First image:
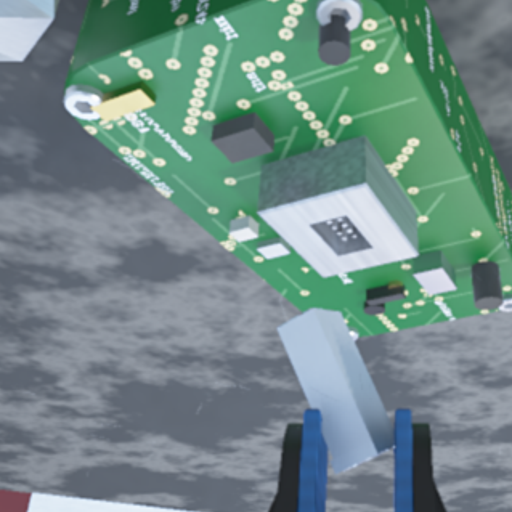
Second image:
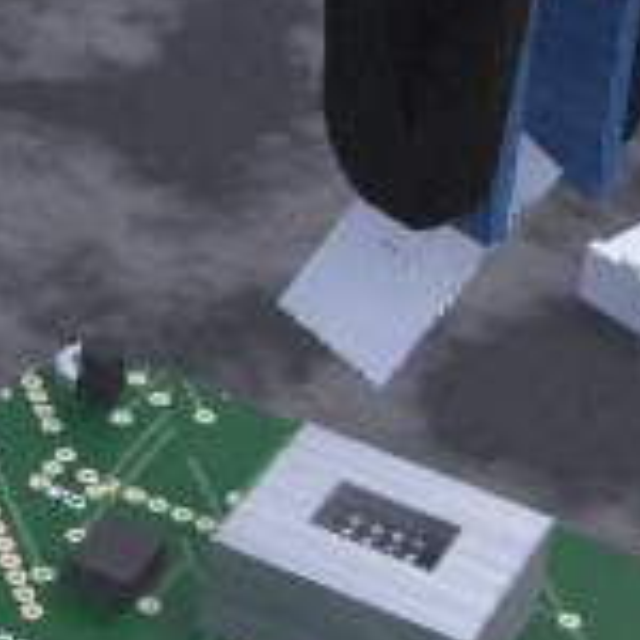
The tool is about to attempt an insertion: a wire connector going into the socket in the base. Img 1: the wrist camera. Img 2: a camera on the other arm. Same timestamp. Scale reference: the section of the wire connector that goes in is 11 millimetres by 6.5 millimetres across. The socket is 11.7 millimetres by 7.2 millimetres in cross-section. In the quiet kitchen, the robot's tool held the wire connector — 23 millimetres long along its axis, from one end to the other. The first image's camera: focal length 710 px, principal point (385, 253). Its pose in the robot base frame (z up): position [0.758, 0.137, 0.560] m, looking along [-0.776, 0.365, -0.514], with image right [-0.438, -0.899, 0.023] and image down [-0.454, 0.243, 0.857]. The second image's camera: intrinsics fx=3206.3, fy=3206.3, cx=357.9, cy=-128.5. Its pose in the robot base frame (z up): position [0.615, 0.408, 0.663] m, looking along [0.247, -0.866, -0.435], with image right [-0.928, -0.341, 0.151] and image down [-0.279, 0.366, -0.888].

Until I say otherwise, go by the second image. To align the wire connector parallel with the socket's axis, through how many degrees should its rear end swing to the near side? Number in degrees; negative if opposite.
10.6
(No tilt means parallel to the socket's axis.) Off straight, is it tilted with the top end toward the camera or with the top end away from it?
Top away
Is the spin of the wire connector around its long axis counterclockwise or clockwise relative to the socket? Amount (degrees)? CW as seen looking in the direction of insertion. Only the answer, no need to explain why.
counterclockwise, 1.2°
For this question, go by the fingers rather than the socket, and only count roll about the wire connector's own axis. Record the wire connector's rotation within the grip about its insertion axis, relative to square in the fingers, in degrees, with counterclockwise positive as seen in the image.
+20.3°
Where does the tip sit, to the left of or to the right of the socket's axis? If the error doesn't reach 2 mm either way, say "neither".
left
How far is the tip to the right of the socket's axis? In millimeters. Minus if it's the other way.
-6.9
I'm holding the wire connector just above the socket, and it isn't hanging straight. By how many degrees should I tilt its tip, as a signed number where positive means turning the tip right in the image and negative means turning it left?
25.4°
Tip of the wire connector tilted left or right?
Left
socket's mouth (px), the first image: (342, 236)
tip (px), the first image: (309, 318)
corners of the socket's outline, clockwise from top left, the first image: (308, 224), (346, 214), (374, 248), (338, 256)
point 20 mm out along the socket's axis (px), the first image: (341, 341)
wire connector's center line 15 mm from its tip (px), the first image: (348, 406)
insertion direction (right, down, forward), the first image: [-0.02, -0.86, 0.51]
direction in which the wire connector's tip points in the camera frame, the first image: [-0.42, -0.87, 0.26]
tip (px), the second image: (337, 337)
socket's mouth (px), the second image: (385, 525)
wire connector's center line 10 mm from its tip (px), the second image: (406, 248)
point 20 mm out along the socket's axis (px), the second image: (422, 333)
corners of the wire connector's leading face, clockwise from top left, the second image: (275, 304), (298, 286), (398, 369), (377, 389)
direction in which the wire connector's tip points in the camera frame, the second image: [-0.57, 0.78, 0.25]
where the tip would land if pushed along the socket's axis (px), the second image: (306, 512)
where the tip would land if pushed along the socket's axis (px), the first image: (312, 221)
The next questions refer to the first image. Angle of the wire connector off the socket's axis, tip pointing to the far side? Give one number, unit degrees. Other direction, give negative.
-12.1
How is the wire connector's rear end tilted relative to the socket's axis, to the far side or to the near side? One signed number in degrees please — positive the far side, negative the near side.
12.1
